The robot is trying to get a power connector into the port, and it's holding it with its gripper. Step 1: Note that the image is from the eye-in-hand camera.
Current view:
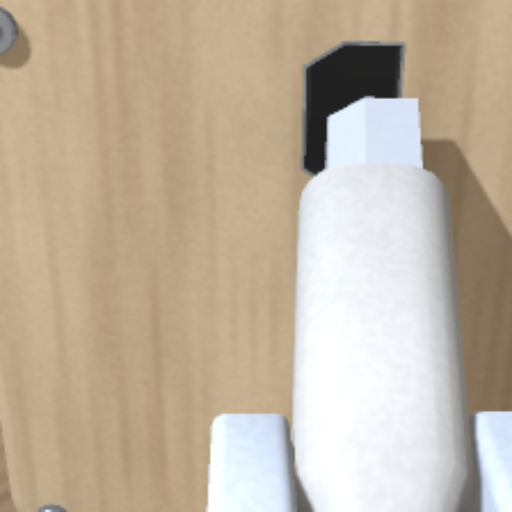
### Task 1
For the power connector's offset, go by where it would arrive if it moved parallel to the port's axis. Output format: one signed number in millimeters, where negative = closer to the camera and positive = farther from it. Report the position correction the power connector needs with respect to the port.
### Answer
-3.1

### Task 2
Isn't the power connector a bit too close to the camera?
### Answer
No

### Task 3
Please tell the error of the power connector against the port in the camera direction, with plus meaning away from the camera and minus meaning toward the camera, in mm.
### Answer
+3.1 mm

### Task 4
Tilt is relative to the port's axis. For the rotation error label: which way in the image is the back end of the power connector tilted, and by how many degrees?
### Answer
Right, 2.0°

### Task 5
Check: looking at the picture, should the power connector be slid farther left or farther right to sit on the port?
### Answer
Farther left

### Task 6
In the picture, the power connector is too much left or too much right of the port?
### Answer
Too much right

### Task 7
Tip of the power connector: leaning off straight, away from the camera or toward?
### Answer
Toward

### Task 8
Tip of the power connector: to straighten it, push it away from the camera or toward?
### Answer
Away

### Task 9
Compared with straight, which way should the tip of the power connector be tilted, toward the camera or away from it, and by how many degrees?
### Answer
Away from the camera, 9.7°
